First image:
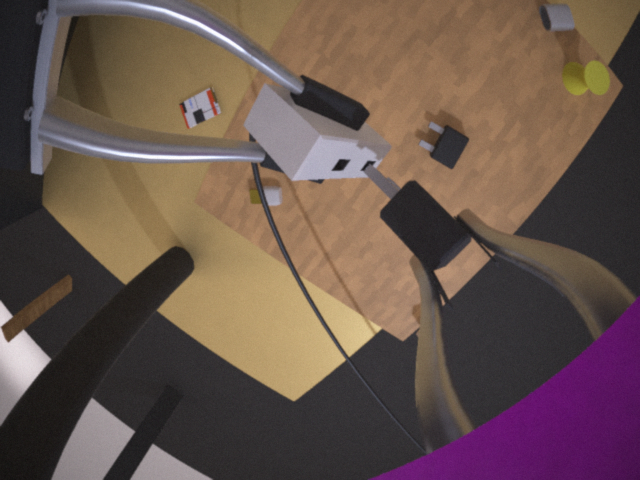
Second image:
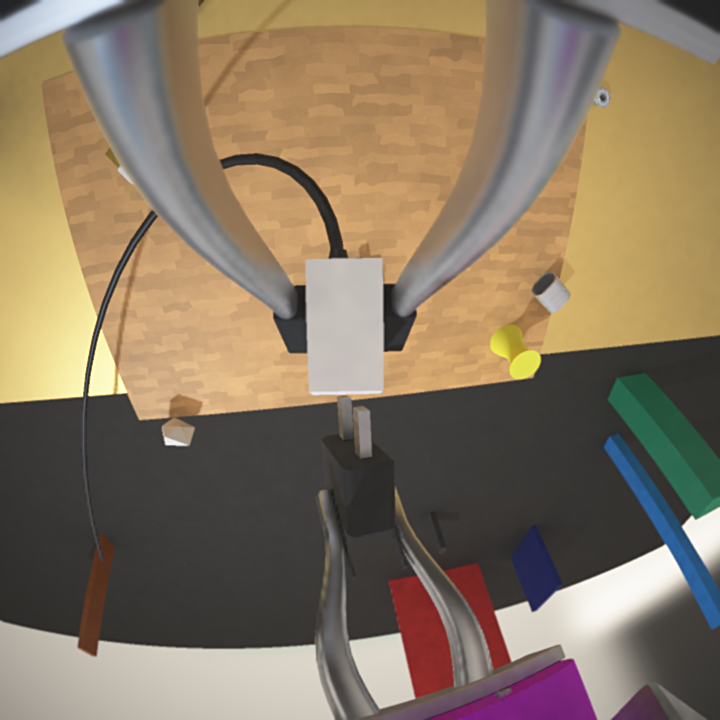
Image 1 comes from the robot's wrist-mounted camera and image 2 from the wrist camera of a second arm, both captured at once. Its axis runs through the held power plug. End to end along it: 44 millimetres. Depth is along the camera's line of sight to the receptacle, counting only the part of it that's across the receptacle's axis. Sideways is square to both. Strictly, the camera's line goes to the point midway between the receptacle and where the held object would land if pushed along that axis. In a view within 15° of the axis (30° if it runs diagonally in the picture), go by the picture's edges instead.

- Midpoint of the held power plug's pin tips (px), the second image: (351, 401)
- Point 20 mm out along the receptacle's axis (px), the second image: (341, 426)
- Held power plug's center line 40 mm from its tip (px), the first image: (448, 246)
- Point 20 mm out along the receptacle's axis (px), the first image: (387, 197)
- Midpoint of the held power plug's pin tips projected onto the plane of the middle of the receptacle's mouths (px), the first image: (361, 158)
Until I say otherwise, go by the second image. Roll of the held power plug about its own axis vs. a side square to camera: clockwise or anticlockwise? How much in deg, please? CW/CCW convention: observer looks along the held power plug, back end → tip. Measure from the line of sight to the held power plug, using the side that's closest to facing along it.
Clockwise, 15.2 degrees
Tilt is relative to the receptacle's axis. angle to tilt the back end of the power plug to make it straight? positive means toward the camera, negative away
-2.6°
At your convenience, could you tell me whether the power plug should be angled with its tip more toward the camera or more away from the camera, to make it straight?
Toward
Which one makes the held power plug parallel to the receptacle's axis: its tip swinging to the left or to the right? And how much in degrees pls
Right, 2.1 degrees
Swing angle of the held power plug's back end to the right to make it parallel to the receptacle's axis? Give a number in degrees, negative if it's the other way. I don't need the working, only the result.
-2.1
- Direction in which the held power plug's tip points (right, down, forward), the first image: [-0.59, -0.72, 0.37]
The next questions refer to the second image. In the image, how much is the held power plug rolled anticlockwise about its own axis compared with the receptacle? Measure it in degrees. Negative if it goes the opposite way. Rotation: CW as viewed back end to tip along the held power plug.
-15.0
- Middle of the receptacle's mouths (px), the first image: (355, 165)
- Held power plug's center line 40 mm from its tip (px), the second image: (357, 503)
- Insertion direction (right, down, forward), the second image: [-0.02, -0.99, -0.16]
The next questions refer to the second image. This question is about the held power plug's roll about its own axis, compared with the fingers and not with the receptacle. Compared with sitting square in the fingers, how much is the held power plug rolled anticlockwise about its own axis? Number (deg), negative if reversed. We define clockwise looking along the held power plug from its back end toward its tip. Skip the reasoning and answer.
1.2
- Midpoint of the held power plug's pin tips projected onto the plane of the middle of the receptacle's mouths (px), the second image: (351, 371)
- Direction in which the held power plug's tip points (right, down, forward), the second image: [-0.05, -0.99, -0.12]
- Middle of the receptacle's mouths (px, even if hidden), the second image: (340, 372)
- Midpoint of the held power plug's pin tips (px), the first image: (378, 175)
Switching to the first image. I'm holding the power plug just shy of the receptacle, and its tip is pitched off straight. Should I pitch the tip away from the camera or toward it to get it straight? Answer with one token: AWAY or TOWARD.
TOWARD
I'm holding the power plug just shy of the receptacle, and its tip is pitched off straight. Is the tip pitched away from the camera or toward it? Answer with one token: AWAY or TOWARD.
AWAY
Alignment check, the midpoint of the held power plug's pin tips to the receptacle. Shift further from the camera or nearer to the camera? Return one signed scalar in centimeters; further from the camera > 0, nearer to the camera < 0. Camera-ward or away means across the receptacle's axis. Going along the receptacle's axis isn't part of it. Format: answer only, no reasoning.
0.10
